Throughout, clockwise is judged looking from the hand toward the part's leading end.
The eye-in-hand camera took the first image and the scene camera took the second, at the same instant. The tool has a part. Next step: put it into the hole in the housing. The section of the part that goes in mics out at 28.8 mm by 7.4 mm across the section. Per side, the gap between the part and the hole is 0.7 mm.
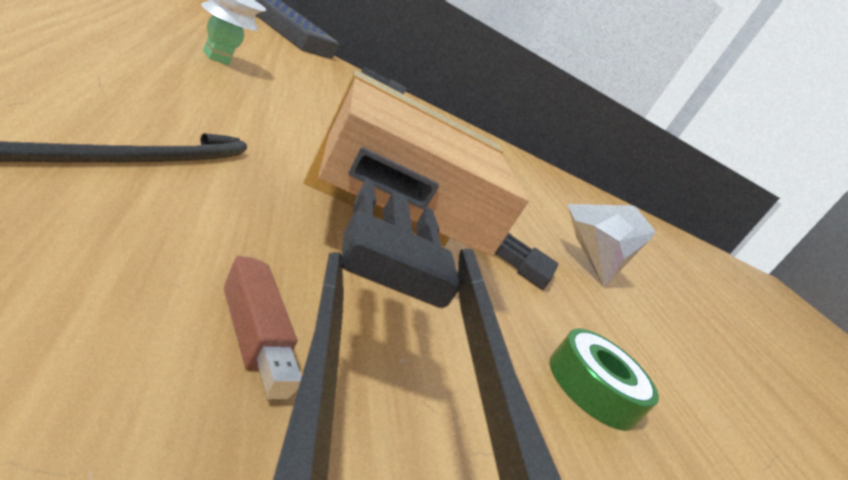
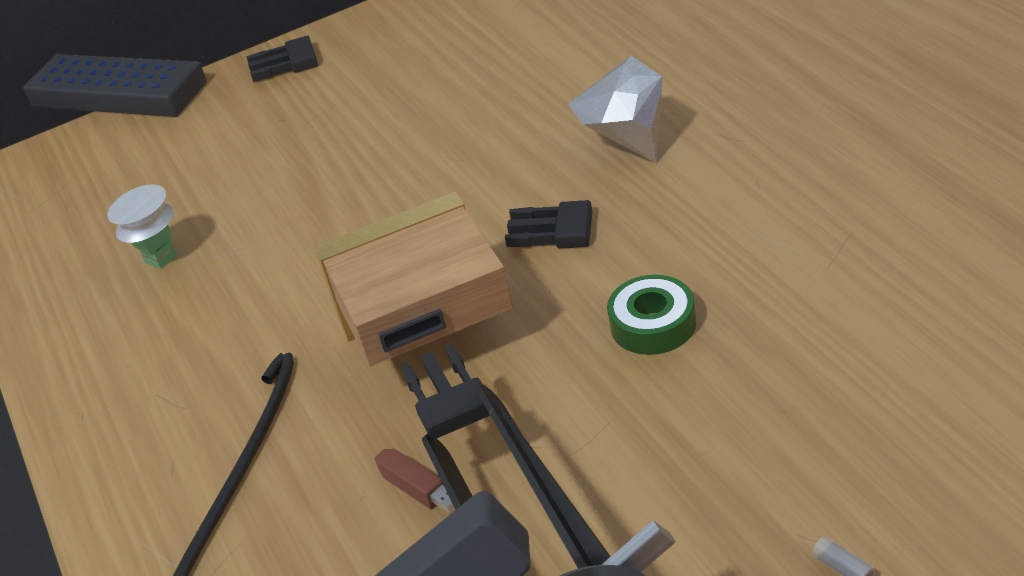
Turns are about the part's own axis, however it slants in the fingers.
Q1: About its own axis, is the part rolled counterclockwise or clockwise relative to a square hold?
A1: clockwise
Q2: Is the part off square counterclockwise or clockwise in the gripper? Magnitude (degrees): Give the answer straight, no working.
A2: 28° clockwise
